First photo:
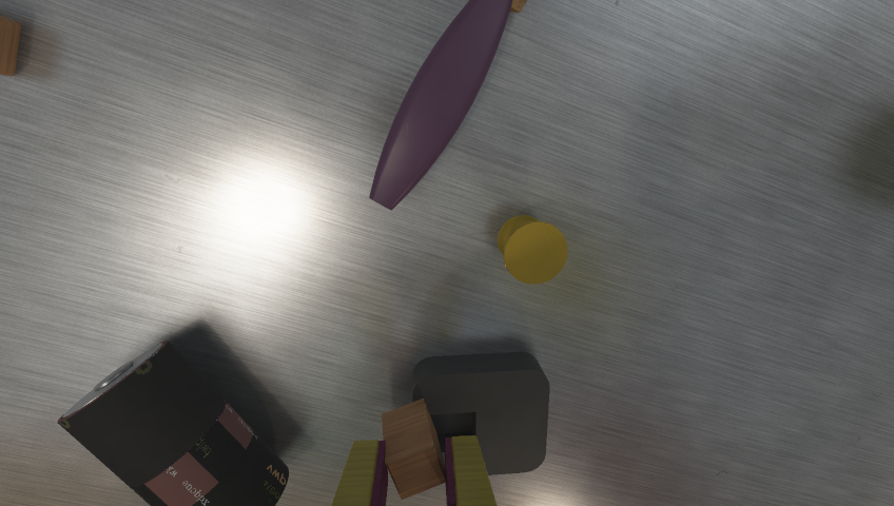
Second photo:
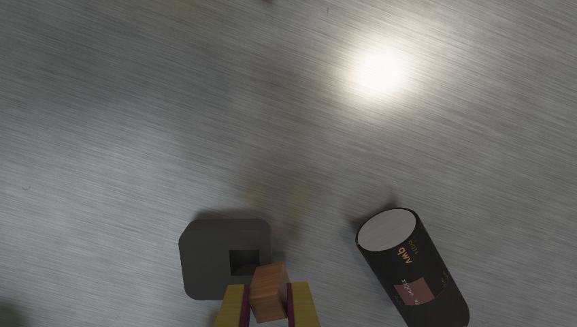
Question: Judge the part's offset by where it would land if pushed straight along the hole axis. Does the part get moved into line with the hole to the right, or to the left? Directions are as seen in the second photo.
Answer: left
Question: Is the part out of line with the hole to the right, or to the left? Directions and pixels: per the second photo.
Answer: right
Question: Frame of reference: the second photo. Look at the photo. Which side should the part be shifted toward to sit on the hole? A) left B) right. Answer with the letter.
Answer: A
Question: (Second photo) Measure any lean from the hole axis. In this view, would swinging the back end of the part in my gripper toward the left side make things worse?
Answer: Yes
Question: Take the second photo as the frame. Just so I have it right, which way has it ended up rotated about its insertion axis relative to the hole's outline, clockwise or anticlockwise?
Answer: Anticlockwise
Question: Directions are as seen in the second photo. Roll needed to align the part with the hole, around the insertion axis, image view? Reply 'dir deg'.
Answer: cw 16.5
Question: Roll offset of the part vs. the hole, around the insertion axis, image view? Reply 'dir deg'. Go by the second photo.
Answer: ccw 16.5
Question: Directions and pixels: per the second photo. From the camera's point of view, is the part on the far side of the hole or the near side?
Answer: The far side
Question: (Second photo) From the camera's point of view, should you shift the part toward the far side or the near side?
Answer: The near side
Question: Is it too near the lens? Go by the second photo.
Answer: No
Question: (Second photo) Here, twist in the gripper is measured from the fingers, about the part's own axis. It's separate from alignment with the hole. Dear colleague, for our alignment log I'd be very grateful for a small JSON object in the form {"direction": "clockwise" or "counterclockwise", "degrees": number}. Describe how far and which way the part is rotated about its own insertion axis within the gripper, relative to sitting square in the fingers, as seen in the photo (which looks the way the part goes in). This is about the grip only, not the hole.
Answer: {"direction": "counterclockwise", "degrees": 16.5}
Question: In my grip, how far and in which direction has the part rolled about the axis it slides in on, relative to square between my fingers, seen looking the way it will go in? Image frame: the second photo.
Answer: 16.5° counterclockwise
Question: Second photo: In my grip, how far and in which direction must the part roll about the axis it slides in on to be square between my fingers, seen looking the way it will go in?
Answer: 16.5° clockwise
